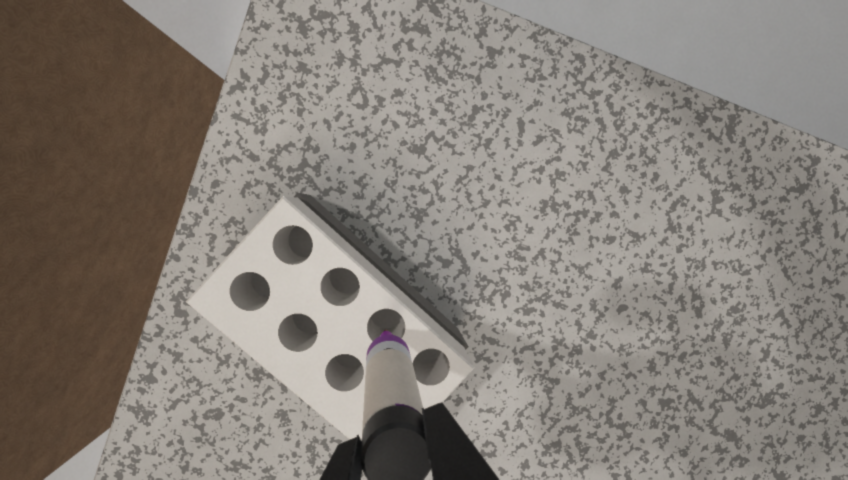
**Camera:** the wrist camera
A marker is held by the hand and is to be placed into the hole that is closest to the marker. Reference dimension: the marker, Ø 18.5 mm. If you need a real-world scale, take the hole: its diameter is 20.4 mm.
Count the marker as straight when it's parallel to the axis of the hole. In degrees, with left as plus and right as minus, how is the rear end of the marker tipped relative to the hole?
-2°
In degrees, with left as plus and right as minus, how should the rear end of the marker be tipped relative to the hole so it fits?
+2°
